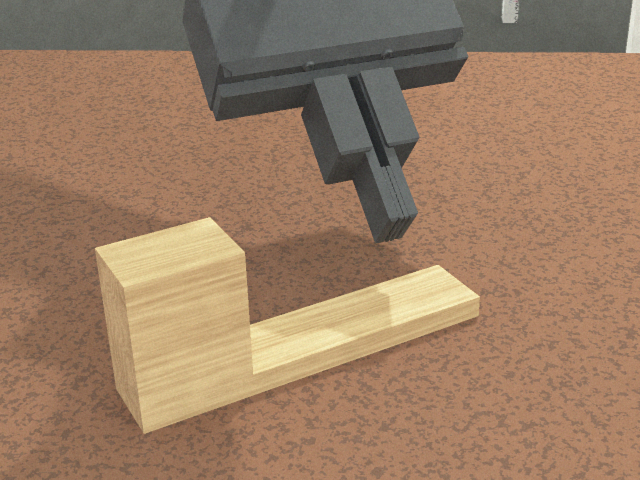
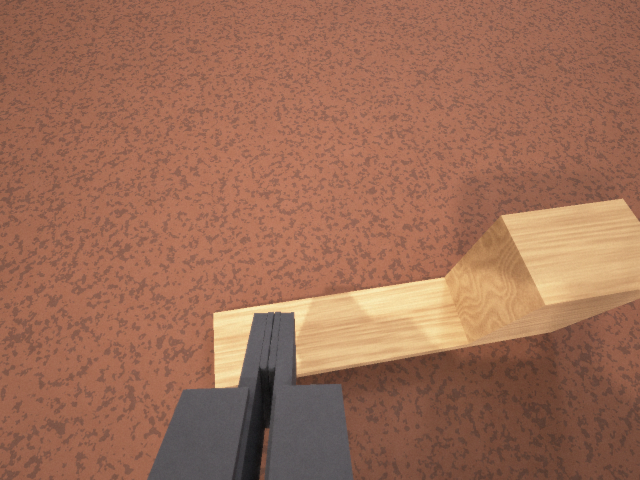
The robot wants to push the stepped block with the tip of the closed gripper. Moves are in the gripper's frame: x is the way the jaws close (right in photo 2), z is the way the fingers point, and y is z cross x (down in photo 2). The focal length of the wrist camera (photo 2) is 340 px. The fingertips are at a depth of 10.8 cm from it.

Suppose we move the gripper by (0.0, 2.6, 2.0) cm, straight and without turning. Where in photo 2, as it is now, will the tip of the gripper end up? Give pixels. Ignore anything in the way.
(283, 357)

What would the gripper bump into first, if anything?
The stepped block

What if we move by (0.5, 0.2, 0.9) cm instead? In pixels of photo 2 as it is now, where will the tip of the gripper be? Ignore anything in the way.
(292, 324)

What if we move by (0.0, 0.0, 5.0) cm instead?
(284, 265)

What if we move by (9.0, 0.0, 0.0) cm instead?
(553, 331)

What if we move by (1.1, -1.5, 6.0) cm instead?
(308, 225)
